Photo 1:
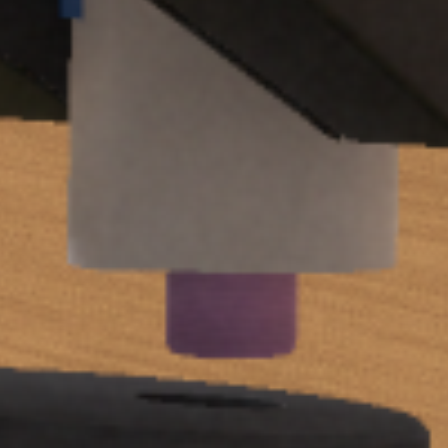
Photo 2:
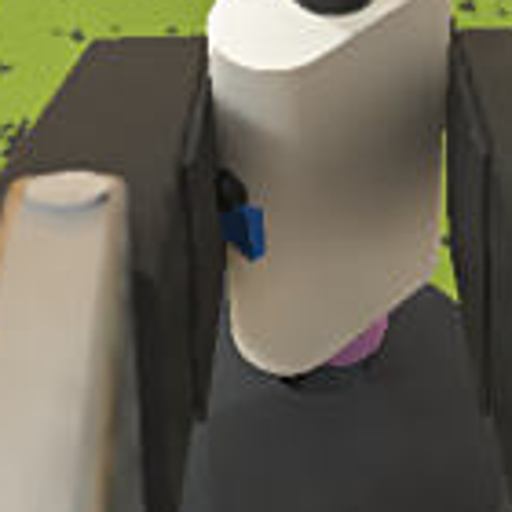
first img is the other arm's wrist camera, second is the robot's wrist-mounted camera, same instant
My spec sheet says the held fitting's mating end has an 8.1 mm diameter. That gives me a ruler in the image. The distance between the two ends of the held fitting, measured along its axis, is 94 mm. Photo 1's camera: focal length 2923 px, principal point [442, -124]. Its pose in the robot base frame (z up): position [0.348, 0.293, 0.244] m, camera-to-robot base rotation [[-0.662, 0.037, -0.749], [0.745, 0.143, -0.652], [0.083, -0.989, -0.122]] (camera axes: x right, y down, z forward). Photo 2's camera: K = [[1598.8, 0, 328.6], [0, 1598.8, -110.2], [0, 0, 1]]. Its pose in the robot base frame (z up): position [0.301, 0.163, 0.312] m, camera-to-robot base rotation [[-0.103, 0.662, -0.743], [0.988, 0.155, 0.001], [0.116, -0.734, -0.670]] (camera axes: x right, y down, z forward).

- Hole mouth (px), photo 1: [208, 400]
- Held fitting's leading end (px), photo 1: [231, 349]
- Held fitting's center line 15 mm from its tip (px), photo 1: [235, 106]
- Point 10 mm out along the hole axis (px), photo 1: [222, 238]
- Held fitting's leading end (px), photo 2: [338, 327]
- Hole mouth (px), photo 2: [320, 351]
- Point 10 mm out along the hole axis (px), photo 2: [317, 269]
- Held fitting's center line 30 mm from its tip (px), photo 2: [335, 83]
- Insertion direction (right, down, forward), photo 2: [0.02, 0.85, 0.53]
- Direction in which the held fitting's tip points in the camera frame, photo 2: [0.01, 0.78, 0.62]
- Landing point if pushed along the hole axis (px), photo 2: [339, 353]
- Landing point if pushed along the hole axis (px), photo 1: [226, 403]
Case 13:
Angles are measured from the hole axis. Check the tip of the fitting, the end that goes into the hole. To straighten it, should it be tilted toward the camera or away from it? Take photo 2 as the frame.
Toward the camera
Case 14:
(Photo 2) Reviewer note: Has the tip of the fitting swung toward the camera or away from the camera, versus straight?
The tip has swung 6° away from the camera.
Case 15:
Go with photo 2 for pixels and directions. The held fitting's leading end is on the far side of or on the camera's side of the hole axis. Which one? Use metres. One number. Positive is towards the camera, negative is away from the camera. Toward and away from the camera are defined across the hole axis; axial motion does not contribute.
0.000
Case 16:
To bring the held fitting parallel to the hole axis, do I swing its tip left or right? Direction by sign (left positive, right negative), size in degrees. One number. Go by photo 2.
0
